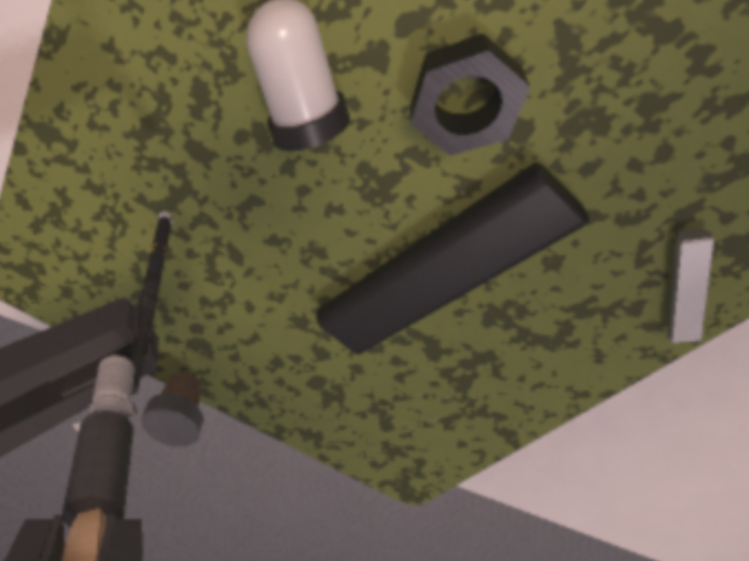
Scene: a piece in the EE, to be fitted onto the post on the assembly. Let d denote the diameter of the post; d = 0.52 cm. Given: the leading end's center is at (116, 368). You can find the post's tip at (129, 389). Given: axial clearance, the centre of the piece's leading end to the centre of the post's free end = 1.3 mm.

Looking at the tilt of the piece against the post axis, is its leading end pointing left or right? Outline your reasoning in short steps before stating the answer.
Leading end at (116, 368)
50 mm back along its center line: (92, 516)
If it were straight, that would be at (80, 518)
The difference has a component of 12.0 px right
At about 4.38 px/mm, that's 12.0 / 4.38 = 2.7 mm
Its back end leans asin(2.7 / 50) = 3° that way, so its leading end points left
So: left

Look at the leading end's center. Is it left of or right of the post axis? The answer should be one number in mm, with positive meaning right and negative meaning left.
-5.3

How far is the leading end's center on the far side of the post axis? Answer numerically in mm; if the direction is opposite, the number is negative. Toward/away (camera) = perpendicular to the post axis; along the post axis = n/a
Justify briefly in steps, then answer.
Leading end at (116, 368), post at (129, 389)
Gap along the axis ≈ 1.3 mm
Pushed straight on, it lands at (117, 365)
Its miss has a component of 20.6 px towards the camera
Scale that way ≈ 2.37 px/mm
Offset = 20.6 / 2.37 = 8.7 mm
So: -8.7
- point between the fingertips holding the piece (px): (87, 546)
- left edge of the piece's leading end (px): (99, 365)
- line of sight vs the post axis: 46 degrees
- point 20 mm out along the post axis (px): (119, 440)
